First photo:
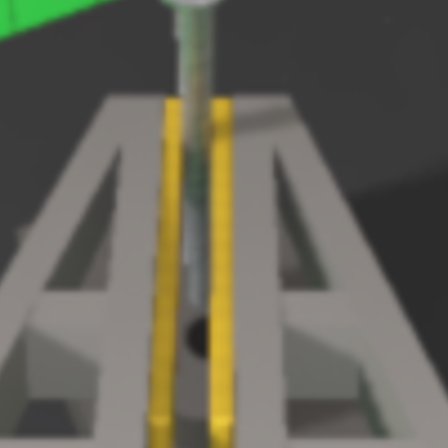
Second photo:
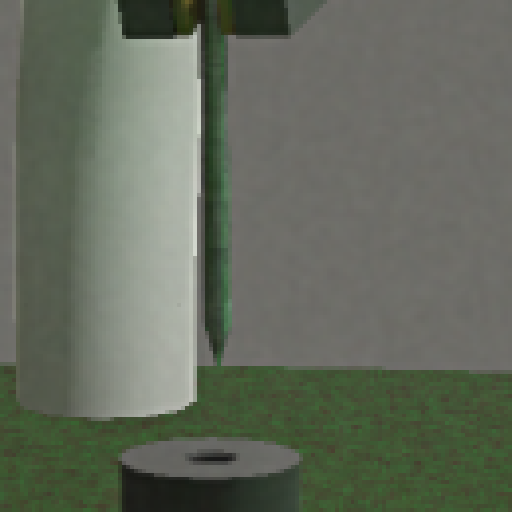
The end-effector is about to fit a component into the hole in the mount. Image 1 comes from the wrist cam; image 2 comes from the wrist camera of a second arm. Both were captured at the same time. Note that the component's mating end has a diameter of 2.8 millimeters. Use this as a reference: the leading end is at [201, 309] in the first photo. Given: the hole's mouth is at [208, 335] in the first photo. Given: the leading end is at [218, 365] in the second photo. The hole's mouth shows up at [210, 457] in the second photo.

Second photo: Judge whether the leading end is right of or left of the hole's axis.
right
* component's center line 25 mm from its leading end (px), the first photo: [199, 206]
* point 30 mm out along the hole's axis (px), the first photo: [204, 218]
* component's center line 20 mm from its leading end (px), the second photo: [215, 164]
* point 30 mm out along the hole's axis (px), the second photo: [208, 157]
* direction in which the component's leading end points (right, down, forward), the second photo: [0.03, 0.96, 0.29]
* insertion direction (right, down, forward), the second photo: [0.02, 0.96, 0.29]
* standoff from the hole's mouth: 9 mm
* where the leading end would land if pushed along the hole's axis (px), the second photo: [218, 455]
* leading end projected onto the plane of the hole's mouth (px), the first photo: [203, 342]
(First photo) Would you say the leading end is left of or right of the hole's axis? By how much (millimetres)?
1 mm left
